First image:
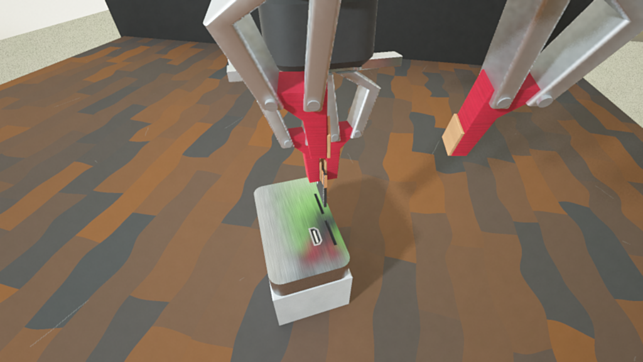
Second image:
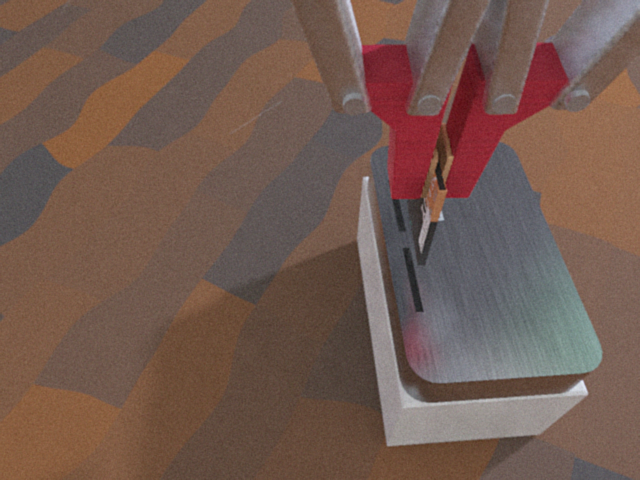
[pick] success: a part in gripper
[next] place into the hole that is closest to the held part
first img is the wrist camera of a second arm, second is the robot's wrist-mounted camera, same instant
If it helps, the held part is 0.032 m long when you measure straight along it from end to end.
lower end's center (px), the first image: (321, 196)
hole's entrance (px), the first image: (319, 203)
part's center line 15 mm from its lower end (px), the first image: (321, 182)
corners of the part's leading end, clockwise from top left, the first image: (316, 186), (319, 186), (326, 207), (324, 207)
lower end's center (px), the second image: (415, 233)
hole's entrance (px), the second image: (412, 278)
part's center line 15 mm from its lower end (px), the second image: (423, 200)
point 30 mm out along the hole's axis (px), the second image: (428, 218)
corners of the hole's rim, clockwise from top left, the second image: (402, 247), (409, 247), (423, 311), (415, 312)
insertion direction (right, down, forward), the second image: [0.00, 0.60, 0.80]
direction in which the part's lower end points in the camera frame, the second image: [0.00, 0.60, 0.80]
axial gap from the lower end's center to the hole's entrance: 15 mm
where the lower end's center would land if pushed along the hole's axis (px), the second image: (408, 260)
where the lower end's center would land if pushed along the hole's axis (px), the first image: (321, 209)

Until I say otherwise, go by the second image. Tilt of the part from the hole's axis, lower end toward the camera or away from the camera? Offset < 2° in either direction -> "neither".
neither

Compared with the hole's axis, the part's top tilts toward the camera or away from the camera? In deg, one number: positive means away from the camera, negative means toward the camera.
0

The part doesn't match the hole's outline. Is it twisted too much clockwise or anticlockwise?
clockwise

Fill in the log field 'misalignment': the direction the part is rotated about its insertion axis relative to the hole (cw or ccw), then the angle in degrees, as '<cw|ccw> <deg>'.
cw 2

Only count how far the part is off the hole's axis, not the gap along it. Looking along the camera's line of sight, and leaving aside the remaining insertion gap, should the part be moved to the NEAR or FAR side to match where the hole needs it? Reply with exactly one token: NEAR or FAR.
NEAR

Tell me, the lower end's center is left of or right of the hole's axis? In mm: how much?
left, 3 mm

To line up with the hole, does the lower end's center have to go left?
no

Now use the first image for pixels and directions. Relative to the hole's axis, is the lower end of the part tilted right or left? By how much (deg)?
0°
